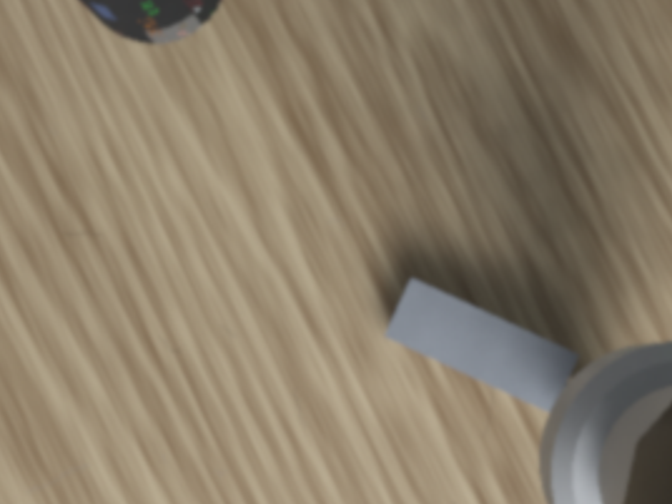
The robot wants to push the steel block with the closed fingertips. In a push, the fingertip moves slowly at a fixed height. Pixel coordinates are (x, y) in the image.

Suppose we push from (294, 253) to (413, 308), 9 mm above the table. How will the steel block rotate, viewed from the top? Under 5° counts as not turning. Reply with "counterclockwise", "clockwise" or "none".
none
